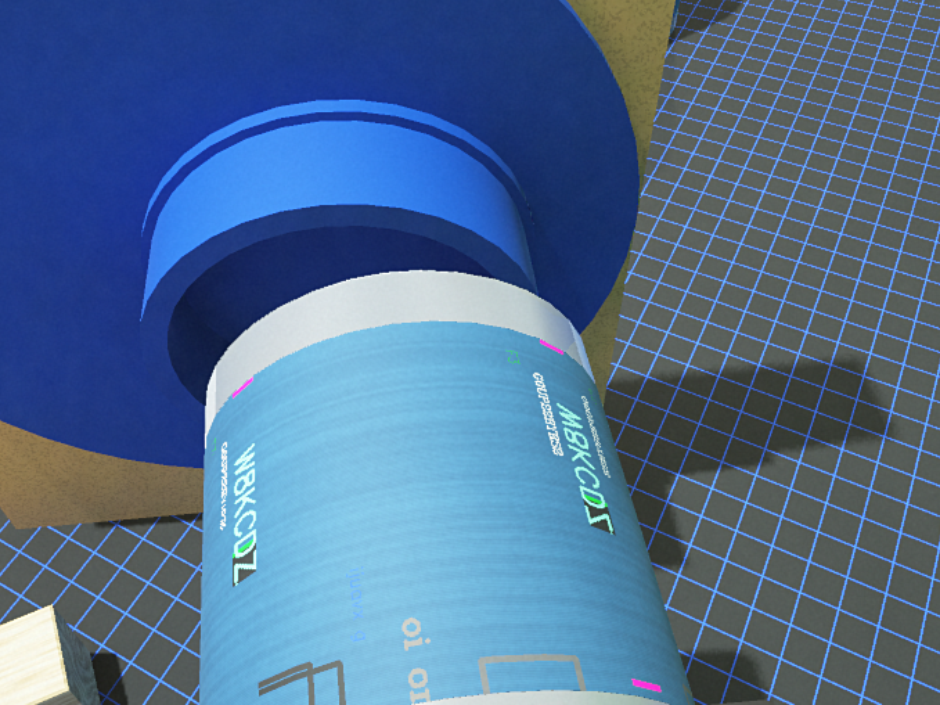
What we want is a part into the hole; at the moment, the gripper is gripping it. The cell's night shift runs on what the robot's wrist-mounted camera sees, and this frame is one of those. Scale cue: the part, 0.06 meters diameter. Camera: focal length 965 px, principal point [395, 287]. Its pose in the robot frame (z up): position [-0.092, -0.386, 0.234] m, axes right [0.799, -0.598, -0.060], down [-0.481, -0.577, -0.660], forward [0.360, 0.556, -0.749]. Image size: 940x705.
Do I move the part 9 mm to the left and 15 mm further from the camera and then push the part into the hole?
No. Tilt the part's rear end 3° to the left, pivoting on its leading end. Then make that move, and guide it straight in.
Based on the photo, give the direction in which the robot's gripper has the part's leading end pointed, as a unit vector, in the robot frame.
[0.51, 0.86, 0.00]
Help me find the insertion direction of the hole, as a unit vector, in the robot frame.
[0.54, 0.84, 0.00]
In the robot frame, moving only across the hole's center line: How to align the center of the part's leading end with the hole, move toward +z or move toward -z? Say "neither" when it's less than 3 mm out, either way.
-z
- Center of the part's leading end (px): [398, 391]
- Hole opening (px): [344, 349]
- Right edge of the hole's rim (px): [516, 338]
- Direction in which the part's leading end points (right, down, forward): [-0.11, -0.74, 0.66]
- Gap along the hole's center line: 21 mm
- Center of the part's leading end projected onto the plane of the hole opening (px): [389, 291]
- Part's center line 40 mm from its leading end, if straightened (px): [419, 639]
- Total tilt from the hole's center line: 3°
